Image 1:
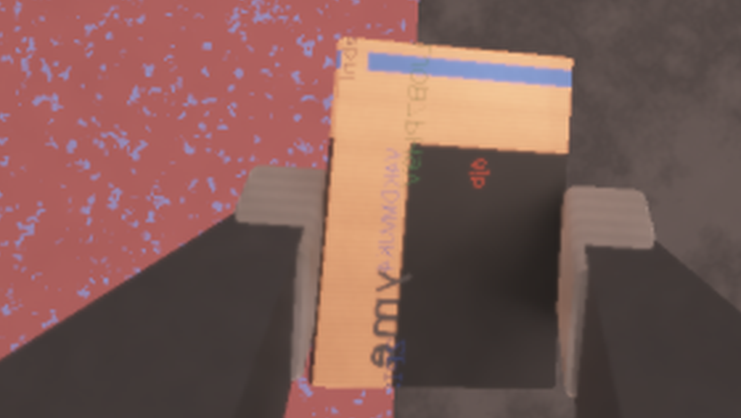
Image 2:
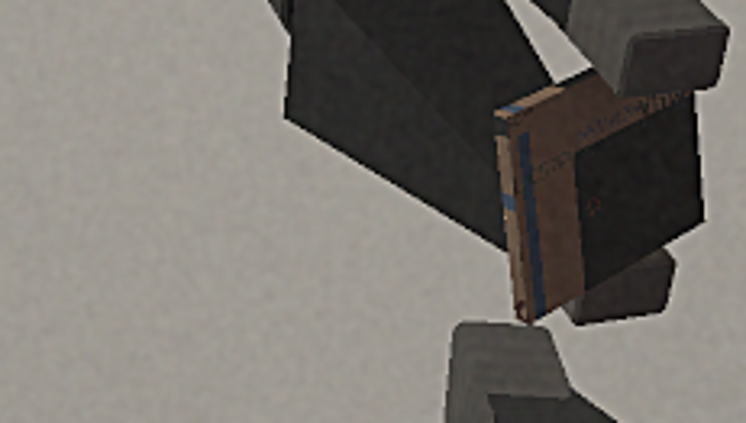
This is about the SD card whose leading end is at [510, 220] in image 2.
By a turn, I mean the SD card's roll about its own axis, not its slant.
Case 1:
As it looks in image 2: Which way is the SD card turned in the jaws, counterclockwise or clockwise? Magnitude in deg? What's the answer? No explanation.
counterclockwise, 18°
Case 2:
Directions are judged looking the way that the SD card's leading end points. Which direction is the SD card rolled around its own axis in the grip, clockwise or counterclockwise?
clockwise
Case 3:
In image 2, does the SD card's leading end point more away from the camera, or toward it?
toward
